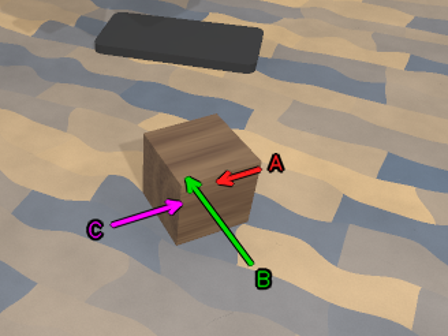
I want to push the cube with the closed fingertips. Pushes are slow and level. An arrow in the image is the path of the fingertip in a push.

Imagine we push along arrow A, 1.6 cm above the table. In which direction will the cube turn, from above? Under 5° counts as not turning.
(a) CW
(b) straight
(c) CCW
b
